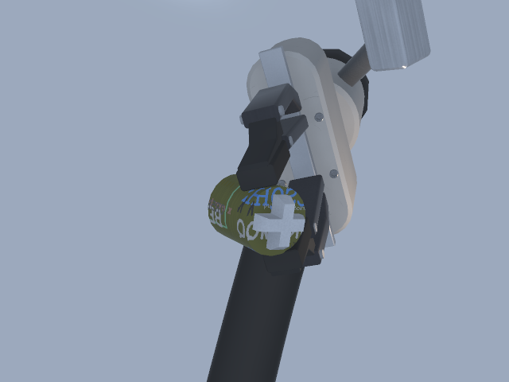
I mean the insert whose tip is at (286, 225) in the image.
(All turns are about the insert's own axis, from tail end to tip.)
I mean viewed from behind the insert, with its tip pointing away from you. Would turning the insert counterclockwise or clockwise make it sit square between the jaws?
Clockwise
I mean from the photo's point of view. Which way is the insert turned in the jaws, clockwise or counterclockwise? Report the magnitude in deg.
26° clockwise
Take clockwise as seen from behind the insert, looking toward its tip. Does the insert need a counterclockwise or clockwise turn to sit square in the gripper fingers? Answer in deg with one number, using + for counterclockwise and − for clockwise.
-26
